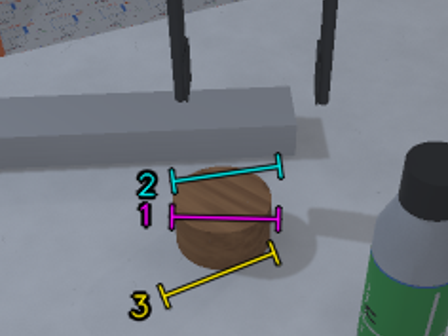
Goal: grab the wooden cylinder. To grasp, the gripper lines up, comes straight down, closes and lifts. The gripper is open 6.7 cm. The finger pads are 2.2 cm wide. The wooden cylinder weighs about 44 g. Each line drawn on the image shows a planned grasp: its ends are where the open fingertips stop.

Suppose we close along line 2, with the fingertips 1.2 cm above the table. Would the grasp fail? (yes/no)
yes
